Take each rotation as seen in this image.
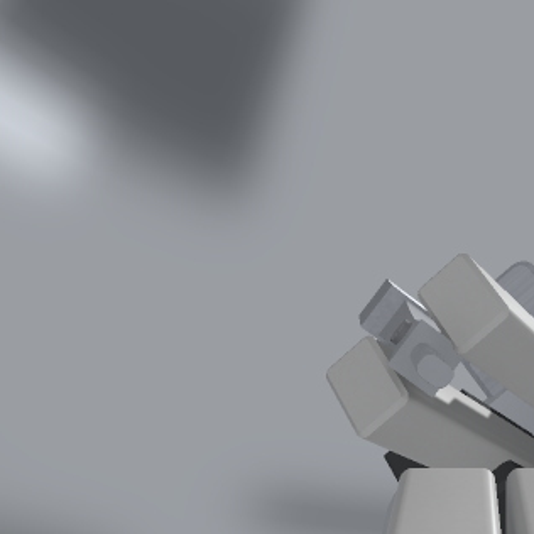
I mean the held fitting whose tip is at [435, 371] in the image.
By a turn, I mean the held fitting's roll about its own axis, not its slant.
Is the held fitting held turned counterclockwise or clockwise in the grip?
counterclockwise
